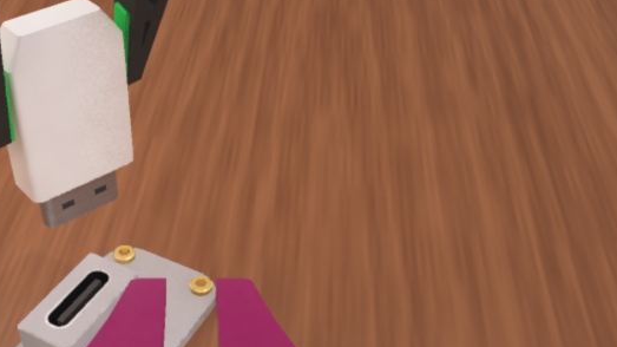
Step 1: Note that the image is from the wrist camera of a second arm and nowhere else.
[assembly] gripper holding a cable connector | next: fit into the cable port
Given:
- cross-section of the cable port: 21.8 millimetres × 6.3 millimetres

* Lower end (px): (81, 208)
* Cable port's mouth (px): (79, 297)
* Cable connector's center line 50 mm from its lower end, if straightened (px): (50, 21)
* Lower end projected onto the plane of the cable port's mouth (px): (90, 262)

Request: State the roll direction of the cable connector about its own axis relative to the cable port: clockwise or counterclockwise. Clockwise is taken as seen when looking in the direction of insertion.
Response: Clockwise

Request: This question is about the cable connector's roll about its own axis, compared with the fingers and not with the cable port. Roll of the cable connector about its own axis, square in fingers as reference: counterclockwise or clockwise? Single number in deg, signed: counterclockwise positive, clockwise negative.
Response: 0

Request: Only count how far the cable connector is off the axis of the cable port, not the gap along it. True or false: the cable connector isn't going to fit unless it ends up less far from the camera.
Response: True

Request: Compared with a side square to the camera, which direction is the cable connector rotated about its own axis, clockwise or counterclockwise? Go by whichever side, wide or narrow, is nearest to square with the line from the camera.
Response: Counterclockwise
